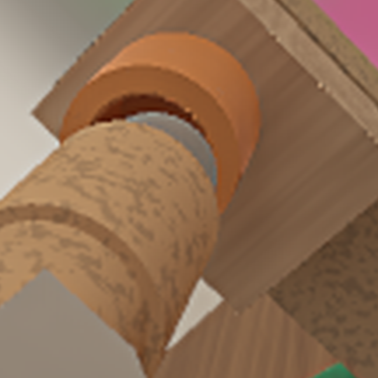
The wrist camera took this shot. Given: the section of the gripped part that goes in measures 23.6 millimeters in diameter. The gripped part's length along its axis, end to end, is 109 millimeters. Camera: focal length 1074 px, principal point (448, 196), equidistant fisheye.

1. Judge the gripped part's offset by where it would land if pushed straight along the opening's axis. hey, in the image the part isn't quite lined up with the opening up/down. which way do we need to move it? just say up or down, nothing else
down

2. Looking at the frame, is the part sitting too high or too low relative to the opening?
Too high

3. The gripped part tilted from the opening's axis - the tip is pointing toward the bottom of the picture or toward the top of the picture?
Down

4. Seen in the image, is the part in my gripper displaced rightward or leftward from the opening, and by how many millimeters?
Rightward, 7 mm

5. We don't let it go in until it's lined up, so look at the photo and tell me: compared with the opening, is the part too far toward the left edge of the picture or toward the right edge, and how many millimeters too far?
Toward the right edge, 7 mm

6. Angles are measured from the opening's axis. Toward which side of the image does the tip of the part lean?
Left

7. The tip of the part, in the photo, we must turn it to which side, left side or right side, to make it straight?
right

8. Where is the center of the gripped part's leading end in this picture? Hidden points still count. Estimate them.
(158, 171)

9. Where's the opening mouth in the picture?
(147, 156)

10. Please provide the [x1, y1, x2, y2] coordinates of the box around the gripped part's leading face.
[102, 114, 214, 226]

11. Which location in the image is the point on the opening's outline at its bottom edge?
(154, 213)

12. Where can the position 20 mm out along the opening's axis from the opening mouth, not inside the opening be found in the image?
(121, 193)

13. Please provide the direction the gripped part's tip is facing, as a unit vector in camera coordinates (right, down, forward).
[-0.03, -0.32, 0.95]

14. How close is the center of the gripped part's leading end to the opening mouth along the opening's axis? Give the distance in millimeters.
17 mm

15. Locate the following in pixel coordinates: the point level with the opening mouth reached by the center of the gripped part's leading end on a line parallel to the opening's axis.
(178, 140)
